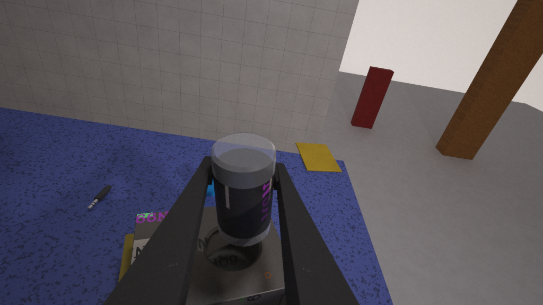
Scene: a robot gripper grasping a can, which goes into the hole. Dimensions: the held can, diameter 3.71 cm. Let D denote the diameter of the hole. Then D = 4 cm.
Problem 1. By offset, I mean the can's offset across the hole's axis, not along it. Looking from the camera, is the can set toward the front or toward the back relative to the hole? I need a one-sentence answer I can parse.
It is set toward the back.
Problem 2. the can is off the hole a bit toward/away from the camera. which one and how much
away, 3 mm
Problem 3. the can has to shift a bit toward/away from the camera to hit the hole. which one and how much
toward, 3 mm
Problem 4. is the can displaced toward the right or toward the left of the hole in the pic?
toward the right
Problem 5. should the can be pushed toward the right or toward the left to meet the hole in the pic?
toward the left
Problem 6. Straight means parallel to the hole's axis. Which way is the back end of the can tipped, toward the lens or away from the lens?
Toward the lens
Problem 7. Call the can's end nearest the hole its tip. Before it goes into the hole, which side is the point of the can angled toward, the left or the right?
It's angled toward the right.
